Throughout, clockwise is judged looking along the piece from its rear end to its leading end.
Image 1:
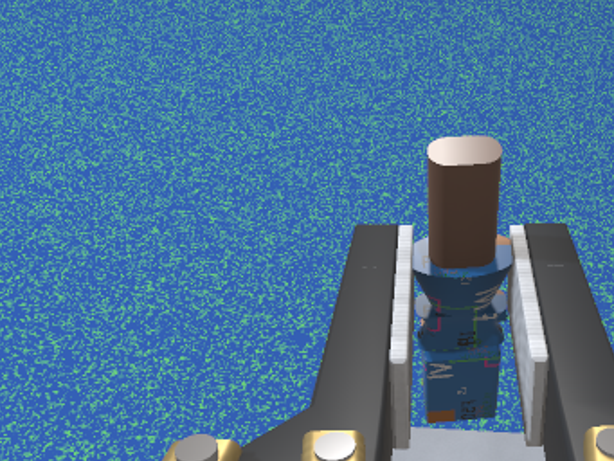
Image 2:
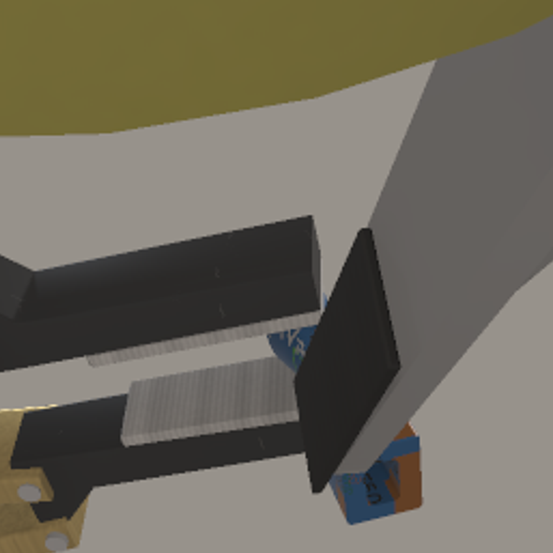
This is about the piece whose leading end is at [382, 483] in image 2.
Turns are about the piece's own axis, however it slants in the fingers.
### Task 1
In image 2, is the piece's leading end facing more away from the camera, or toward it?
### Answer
Toward
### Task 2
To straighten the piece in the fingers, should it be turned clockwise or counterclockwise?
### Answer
Clockwise
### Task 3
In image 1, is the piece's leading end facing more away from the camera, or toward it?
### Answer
Away
